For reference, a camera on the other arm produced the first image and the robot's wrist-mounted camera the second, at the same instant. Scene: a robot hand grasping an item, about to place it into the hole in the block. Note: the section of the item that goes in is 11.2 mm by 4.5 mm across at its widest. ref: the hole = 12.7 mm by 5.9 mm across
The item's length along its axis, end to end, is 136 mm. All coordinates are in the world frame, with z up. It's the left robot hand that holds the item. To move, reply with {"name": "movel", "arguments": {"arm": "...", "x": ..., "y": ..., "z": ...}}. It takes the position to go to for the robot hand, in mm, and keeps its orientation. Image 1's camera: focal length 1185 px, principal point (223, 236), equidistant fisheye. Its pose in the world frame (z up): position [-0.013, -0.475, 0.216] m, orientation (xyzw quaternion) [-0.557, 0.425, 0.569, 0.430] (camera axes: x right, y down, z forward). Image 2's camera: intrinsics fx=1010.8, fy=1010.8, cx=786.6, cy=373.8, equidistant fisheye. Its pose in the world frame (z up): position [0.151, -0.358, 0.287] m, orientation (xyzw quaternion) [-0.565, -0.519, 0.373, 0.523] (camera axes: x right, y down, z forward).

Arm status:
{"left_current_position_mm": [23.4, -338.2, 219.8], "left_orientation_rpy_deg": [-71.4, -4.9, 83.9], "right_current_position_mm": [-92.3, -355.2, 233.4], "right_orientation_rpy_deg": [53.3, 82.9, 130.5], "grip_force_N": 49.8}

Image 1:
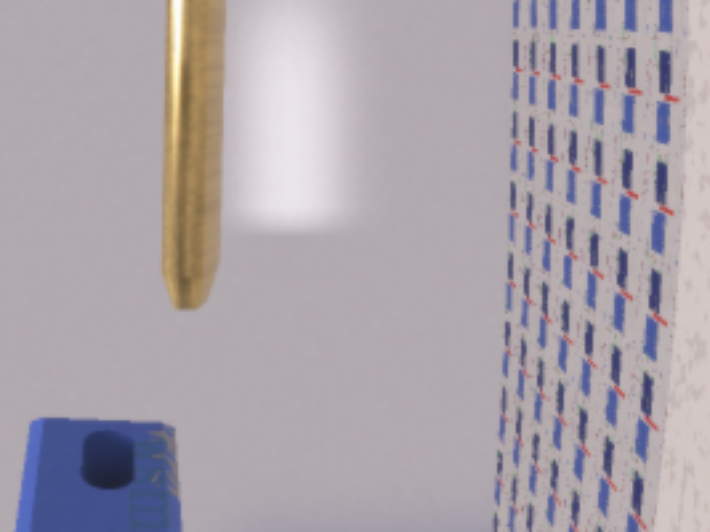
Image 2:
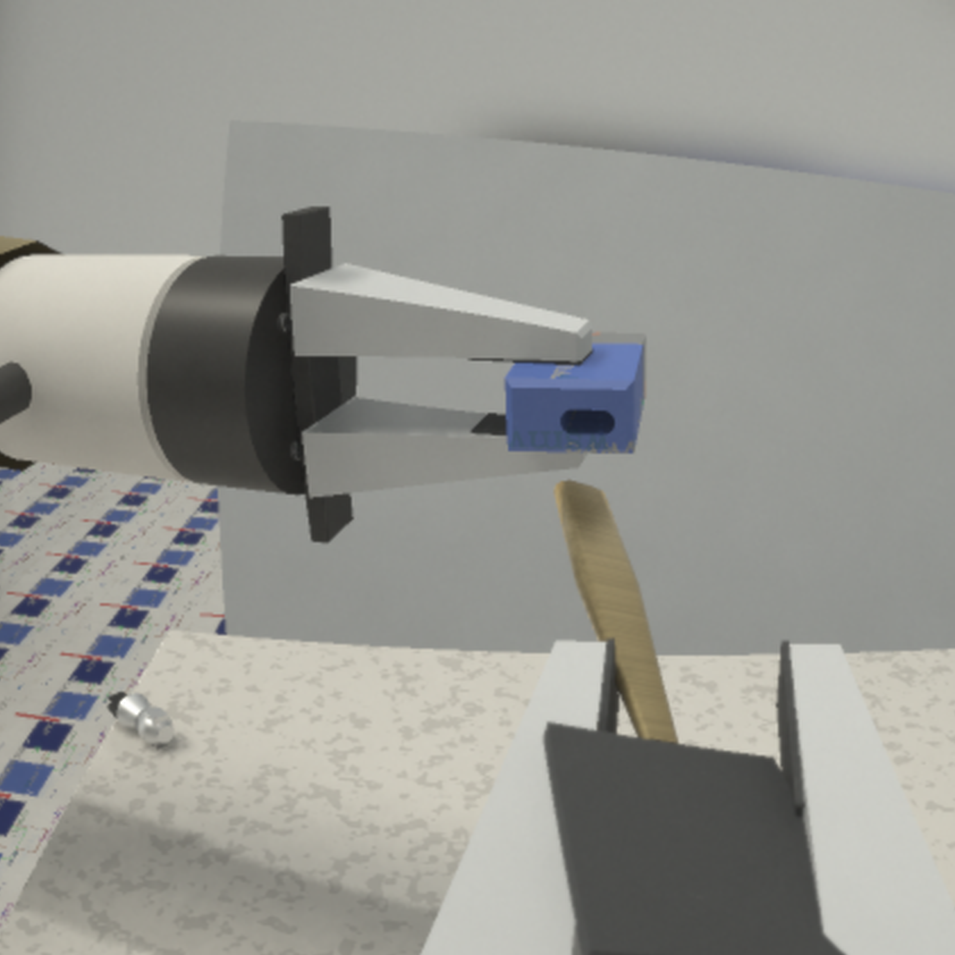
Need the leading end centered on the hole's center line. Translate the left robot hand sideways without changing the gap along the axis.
{"name": "movel", "arguments": {"arm": "left", "x": 24.0, "y": -339.0, "z": 227.8}}
